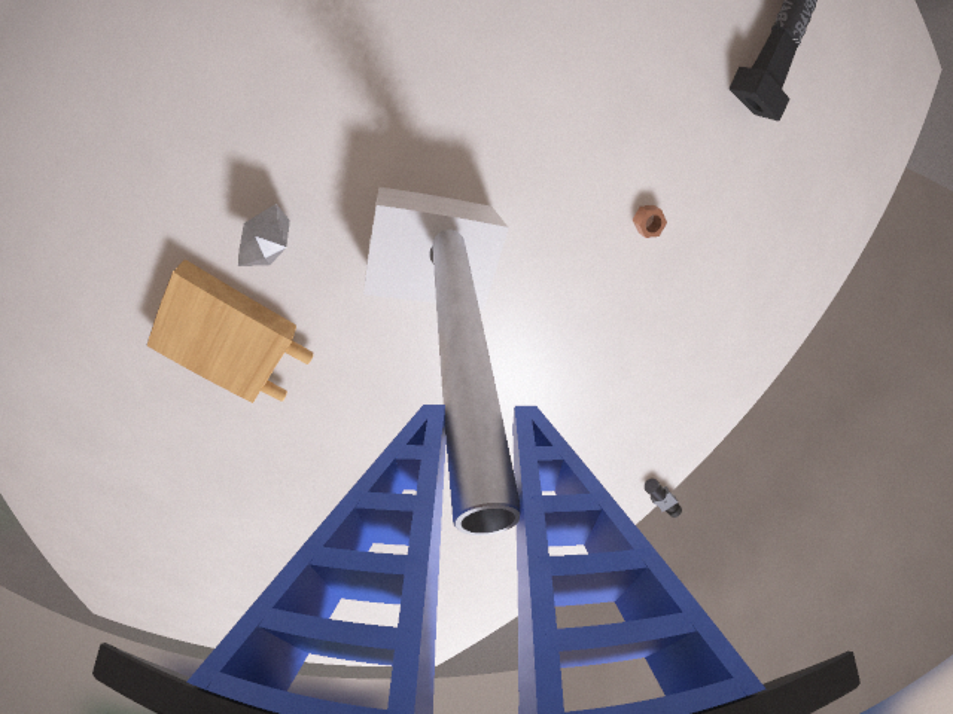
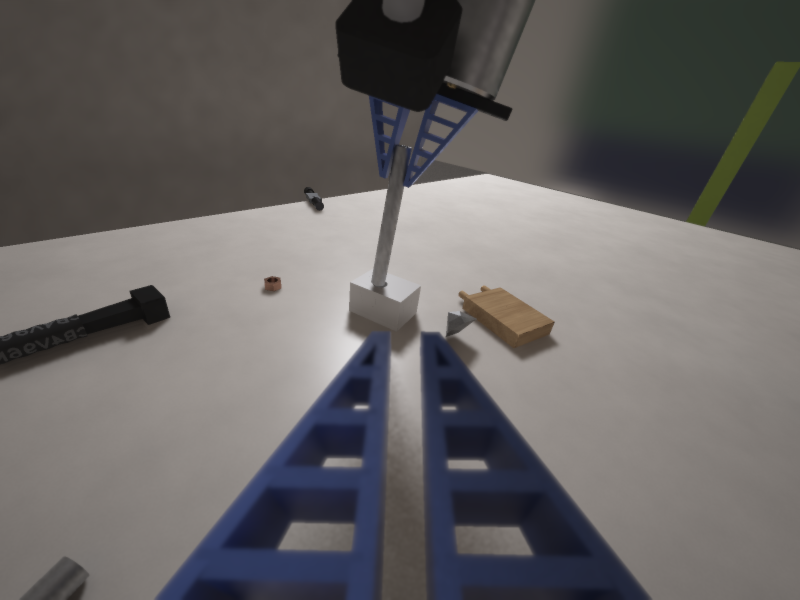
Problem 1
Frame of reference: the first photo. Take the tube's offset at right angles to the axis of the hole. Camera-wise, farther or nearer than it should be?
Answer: Nearer
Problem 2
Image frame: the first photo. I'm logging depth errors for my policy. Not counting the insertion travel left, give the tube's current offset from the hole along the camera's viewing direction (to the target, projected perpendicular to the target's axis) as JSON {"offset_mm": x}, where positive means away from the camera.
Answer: {"offset_mm": -4.3}
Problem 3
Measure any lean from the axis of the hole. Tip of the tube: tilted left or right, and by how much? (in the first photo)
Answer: Right by 5°
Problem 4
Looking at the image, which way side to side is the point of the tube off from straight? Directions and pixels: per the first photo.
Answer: Right
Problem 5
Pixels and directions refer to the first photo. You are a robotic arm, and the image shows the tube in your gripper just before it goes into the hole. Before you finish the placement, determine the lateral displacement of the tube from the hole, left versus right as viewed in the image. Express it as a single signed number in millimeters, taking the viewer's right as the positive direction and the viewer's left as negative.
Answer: +1.6 mm
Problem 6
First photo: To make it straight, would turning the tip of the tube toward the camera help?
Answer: No
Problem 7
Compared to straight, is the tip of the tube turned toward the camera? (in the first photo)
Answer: Yes
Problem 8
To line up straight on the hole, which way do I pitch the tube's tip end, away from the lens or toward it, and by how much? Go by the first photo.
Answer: Away from the lens, 2°
